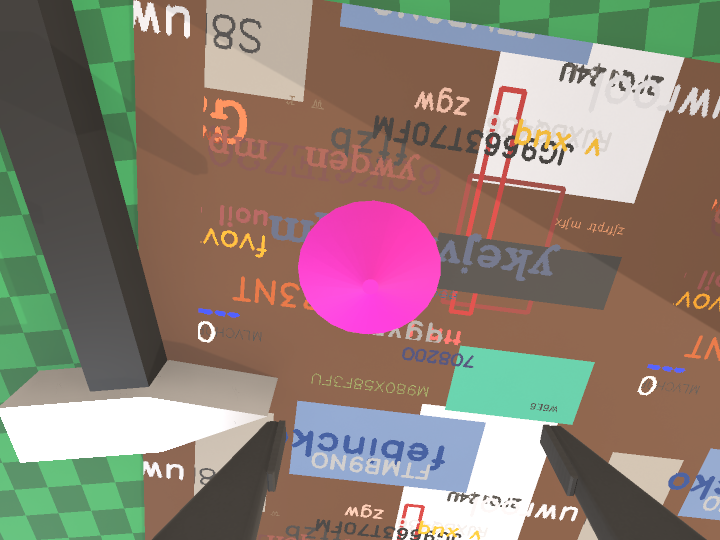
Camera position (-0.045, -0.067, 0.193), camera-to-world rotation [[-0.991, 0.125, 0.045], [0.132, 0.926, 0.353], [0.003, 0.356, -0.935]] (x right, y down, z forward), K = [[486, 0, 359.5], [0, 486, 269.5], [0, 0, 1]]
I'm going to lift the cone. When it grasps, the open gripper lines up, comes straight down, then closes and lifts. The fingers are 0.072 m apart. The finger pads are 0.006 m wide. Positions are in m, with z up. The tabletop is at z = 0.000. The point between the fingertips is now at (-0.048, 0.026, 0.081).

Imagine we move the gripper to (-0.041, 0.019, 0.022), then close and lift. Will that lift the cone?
No

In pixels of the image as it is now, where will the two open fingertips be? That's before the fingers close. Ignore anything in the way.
(286, 318) and (471, 321)

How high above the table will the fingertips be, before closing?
0.022 m
